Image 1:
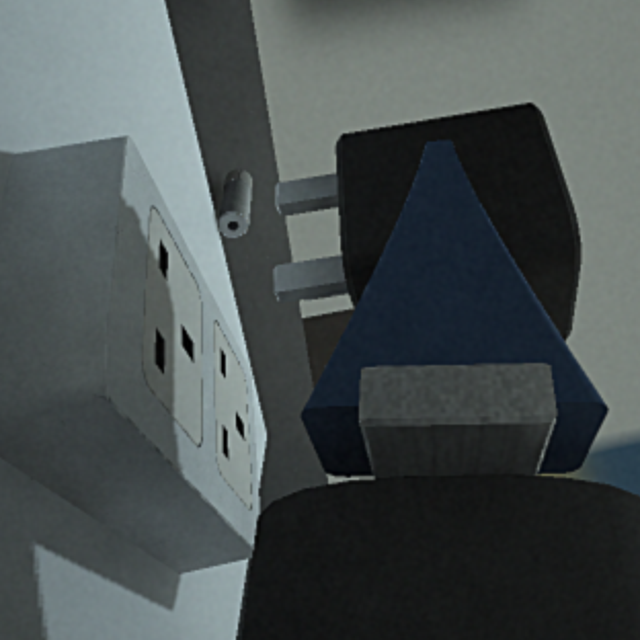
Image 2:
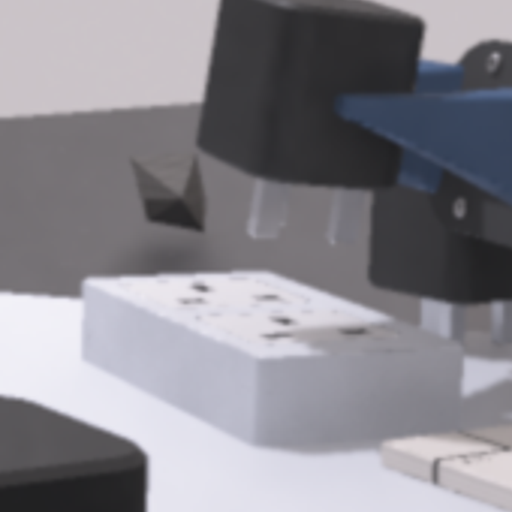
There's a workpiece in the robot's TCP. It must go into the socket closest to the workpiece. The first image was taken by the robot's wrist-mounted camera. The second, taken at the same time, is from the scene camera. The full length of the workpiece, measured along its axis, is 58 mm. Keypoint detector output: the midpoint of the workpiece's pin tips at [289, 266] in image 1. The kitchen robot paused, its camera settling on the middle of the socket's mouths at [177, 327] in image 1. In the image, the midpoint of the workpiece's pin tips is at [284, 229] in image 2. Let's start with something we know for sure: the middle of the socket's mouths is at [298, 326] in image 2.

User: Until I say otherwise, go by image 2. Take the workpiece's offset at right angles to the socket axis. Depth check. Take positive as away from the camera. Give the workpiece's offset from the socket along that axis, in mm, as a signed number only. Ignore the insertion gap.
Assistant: -7.1
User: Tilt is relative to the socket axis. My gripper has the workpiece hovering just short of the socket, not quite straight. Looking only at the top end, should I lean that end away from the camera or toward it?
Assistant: Away from the camera.
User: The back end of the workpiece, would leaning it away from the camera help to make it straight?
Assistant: Yes
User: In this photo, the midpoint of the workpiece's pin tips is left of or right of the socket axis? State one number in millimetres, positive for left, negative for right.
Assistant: +4.6
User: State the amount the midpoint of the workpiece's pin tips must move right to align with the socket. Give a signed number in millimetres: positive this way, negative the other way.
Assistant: +4.6
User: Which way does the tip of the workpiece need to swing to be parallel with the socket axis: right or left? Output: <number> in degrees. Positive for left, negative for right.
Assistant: -7.1
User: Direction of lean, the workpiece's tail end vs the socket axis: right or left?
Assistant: Right
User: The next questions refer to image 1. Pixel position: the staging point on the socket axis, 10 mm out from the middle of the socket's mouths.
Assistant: [224, 318]
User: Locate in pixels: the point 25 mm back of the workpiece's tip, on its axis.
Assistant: [402, 247]
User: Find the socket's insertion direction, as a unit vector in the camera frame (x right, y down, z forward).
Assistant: [-0.98, 0.18, -0.09]
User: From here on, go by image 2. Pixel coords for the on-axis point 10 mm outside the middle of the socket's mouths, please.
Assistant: [299, 286]
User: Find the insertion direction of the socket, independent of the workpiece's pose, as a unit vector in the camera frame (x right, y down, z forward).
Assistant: [-0.04, 0.99, 0.11]
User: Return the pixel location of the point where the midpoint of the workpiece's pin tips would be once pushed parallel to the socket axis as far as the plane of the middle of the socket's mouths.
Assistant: [279, 330]
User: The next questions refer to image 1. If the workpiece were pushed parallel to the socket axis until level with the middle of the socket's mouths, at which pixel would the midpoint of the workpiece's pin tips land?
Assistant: [171, 287]
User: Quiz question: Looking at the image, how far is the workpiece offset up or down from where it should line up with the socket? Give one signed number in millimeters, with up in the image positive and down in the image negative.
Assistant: +8.4 mm
